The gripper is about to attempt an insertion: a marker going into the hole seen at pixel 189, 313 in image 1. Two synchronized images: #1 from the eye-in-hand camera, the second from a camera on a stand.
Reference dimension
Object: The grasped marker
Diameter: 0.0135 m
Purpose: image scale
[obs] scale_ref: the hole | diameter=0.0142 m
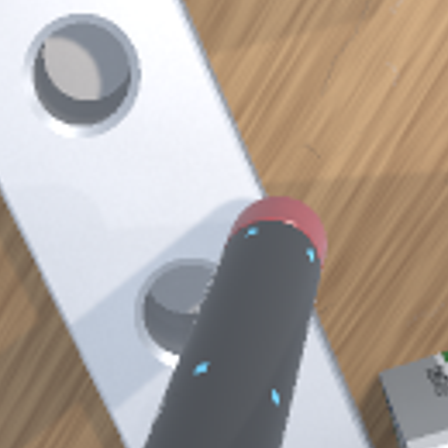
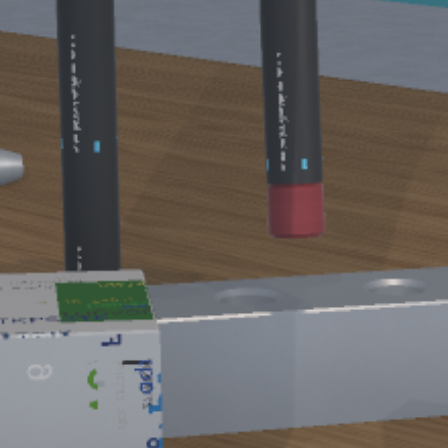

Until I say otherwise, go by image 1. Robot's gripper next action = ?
Swing the marker's tail end 8.4 degrees right and 3.9 degrees up in the image, pivoting on its leading end. Move the marker 11.2 mm left and 14.9 mm down in the image. Then slide it straight in.
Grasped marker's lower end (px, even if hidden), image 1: x=277, y=243
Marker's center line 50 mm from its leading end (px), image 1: x=238, y=368
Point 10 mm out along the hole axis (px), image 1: x=190, y=331
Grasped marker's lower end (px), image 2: x=297, y=236
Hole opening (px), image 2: x=248, y=296
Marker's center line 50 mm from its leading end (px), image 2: x=288, y=24
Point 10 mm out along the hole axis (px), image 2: x=247, y=256
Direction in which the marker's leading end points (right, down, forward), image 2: [0.03, 0.99, 0.13]
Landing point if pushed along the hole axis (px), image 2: x=297, y=310
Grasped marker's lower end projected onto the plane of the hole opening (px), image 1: x=270, y=215
